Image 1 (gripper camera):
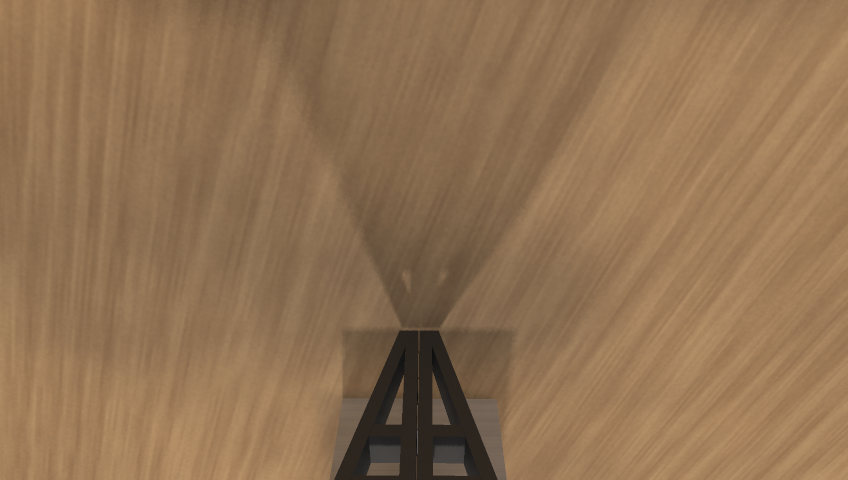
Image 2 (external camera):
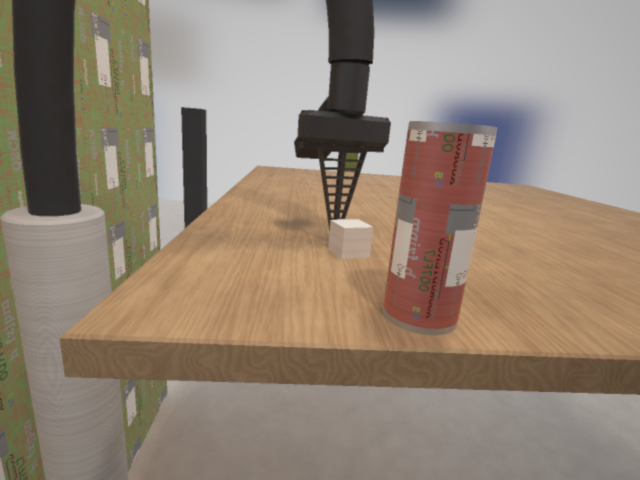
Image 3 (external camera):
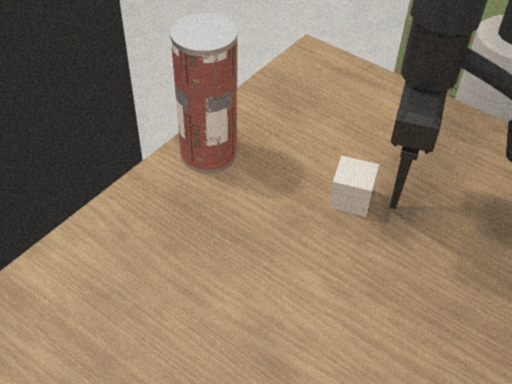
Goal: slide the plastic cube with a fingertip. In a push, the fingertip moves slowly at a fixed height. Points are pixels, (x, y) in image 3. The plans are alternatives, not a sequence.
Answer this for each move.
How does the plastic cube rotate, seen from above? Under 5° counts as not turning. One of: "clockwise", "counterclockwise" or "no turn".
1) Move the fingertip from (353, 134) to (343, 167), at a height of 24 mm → counterclockwise
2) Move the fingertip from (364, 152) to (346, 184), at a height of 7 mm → counterclockwise
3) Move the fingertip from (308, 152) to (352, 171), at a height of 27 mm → clockwise
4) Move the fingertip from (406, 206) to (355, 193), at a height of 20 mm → clockwise
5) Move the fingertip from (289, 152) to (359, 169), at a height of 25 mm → clockwise
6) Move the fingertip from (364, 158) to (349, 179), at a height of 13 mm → counterclockwise
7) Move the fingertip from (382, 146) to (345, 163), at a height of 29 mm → counterclockwise
